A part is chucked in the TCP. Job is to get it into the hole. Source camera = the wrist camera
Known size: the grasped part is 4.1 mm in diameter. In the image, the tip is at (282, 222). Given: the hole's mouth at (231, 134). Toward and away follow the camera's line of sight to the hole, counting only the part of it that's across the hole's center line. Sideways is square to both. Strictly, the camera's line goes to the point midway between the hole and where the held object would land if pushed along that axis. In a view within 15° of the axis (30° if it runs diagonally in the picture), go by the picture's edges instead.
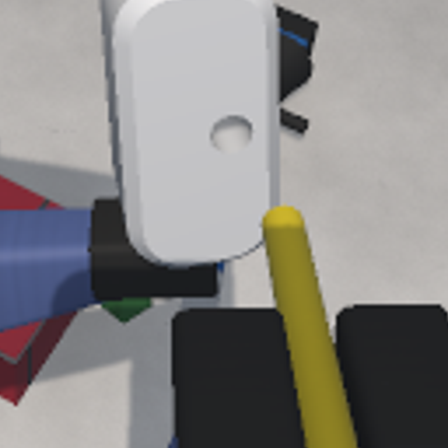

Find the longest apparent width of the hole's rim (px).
43
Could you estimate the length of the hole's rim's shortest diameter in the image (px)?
36
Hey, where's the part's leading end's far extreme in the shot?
(289, 239)
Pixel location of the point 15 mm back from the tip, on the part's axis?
(302, 321)
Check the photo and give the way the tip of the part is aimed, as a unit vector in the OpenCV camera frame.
[-0.01, -0.37, 0.93]
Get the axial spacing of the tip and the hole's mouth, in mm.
23.7
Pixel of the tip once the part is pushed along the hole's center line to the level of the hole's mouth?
(231, 103)
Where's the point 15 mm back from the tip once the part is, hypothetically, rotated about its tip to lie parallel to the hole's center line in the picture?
(326, 325)
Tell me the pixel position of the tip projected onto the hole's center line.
(282, 258)
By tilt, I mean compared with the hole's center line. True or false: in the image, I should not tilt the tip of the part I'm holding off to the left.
False
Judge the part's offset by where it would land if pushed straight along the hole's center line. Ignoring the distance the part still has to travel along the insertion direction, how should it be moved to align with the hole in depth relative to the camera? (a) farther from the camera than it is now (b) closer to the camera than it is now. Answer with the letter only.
a
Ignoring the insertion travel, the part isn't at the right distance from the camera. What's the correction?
Move it farther from the camera.
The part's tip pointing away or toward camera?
away
